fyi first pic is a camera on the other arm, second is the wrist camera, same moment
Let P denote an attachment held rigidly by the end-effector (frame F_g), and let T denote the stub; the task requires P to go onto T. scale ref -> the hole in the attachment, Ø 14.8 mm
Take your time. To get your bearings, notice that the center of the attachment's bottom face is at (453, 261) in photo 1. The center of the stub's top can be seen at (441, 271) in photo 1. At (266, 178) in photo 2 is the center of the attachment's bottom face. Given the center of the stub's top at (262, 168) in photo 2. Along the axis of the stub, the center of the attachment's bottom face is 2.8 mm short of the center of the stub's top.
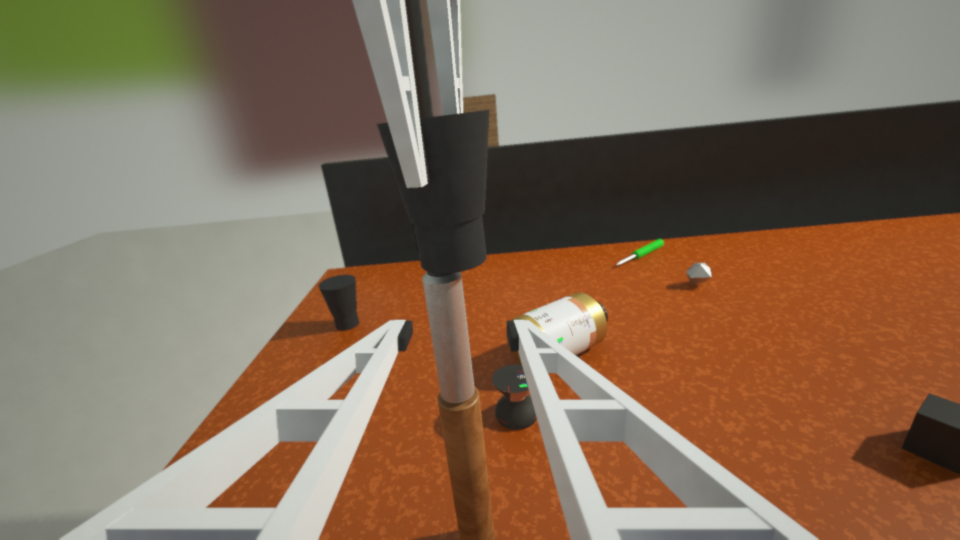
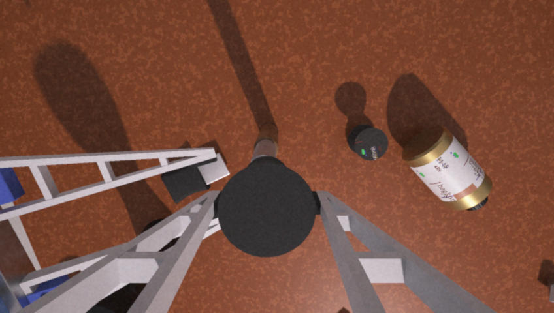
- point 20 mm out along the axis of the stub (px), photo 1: (434, 218)
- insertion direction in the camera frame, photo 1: [0.10, 0.91, 0.40]
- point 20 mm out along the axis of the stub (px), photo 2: (260, 179)
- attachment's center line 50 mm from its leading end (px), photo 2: (266, 211)
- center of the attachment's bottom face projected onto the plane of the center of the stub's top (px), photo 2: (266, 177)
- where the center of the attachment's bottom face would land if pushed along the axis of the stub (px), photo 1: (454, 268)
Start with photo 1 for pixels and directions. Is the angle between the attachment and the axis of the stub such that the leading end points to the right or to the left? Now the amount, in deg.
right, 1 deg
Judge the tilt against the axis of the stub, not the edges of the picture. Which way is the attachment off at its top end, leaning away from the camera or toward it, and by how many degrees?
Away from the camera, 2°
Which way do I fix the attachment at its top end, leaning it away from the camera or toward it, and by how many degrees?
Toward the camera, 2°
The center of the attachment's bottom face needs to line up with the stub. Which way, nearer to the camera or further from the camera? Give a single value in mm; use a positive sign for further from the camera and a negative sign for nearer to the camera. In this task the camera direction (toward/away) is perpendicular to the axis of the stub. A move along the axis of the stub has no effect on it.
-0.7
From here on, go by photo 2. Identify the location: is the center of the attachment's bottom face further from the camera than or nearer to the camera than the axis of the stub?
further
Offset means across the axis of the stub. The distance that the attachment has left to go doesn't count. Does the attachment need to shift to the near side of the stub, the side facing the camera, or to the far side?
near
